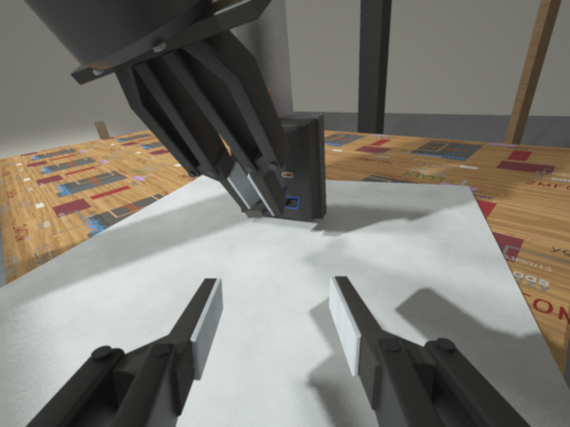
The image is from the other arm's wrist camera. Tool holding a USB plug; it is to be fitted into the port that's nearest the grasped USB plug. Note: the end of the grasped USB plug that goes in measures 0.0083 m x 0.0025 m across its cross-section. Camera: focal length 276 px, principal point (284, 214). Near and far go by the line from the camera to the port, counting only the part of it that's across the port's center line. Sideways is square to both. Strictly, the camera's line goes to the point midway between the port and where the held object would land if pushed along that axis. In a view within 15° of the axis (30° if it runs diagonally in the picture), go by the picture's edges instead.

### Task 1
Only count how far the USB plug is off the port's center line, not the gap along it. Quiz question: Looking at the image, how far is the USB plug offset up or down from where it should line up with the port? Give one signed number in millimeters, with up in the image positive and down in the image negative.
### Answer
-5 mm

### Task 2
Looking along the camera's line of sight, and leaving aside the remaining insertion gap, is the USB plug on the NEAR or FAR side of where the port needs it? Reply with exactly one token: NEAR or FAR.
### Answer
FAR

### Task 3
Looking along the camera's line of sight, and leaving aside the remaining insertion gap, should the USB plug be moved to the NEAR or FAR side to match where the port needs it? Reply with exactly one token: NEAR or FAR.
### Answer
NEAR
